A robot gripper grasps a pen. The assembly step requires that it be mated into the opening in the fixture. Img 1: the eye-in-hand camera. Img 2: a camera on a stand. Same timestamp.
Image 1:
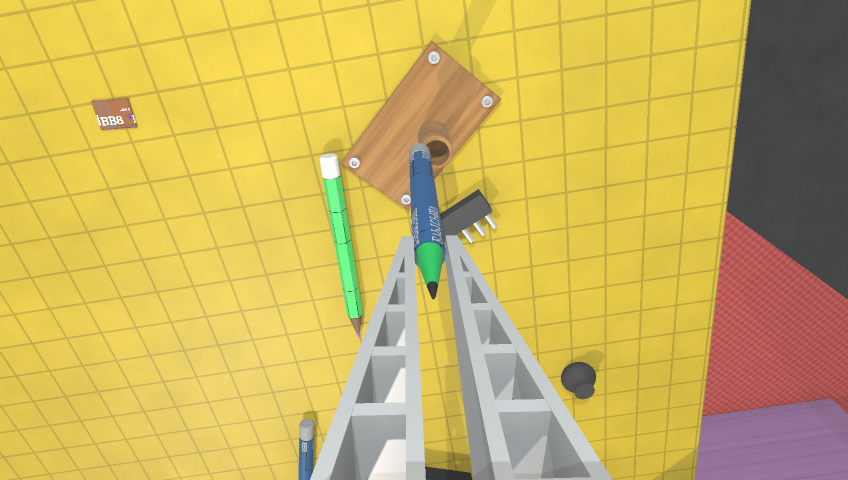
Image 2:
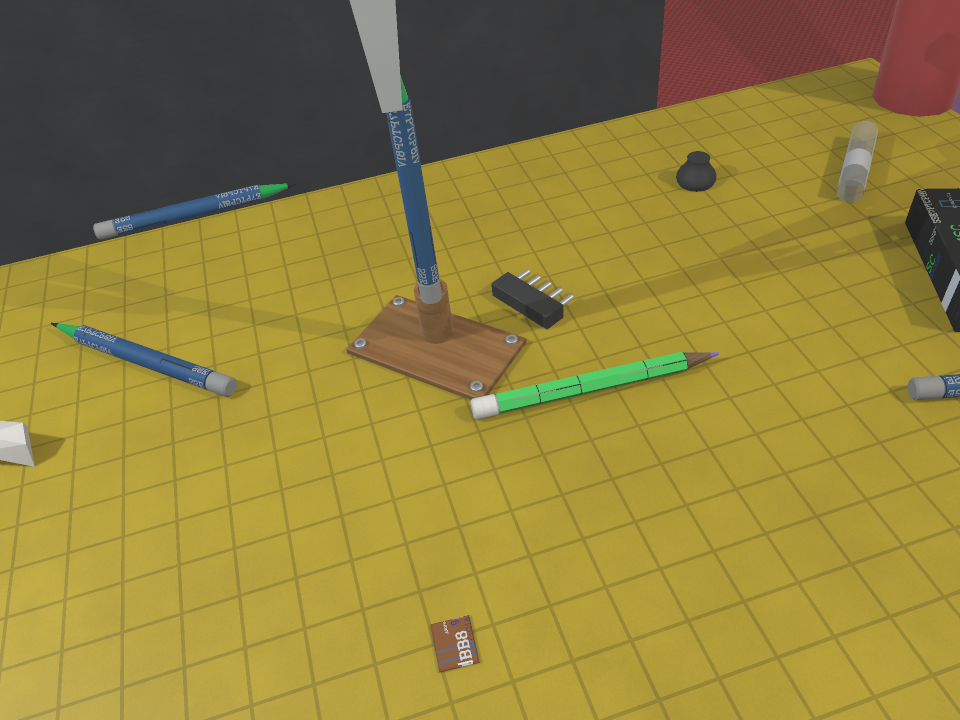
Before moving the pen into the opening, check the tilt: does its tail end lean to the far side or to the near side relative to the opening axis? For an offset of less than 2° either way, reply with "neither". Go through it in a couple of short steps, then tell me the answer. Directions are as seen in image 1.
Leading end at [419, 153]
50 mm back along its center line: [423, 190]
If it were straight, that would be at [423, 191]
The difference has a component of 0.8 px to the near side
At about 2.33 px/mm, that's 0.8 / 2.33 = 0.3 mm
Its tail end leans asin(0.3 / 50) = 0° that way
So: neither
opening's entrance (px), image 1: [436, 153]
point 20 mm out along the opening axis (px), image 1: [438, 166]
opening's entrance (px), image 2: [430, 288]
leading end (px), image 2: [431, 298]
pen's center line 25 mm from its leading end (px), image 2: [424, 257]
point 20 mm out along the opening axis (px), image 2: [425, 255]
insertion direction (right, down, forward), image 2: [0.08, 0.70, 0.71]
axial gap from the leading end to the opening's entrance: 0.2 mm
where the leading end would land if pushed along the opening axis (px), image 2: [431, 298]
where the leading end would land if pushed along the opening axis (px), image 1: [419, 153]

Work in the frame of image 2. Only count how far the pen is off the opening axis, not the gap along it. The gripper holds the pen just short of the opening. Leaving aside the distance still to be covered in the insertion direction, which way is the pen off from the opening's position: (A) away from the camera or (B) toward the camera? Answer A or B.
B

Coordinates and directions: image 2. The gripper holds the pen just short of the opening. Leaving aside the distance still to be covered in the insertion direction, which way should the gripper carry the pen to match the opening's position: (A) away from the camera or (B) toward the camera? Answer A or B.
A
